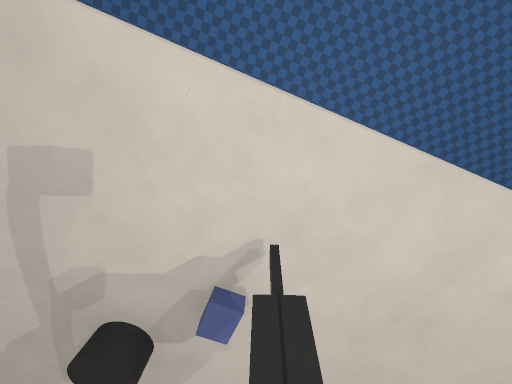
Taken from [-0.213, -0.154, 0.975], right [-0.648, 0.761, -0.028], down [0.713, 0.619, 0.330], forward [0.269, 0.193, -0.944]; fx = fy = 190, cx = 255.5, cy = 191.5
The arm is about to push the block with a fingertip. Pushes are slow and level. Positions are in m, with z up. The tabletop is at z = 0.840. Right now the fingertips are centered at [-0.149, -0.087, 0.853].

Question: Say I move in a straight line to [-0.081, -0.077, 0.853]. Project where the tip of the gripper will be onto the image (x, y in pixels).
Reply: [230, 307]

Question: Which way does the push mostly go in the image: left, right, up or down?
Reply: down

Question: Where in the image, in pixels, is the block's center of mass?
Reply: [220, 315]

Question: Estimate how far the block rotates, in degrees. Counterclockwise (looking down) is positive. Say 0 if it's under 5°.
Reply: 0

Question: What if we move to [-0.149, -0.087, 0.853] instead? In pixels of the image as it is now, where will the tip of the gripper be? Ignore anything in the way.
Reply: [273, 252]

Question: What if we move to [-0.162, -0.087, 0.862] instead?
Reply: [286, 249]

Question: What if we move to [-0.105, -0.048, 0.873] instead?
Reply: [274, 333]
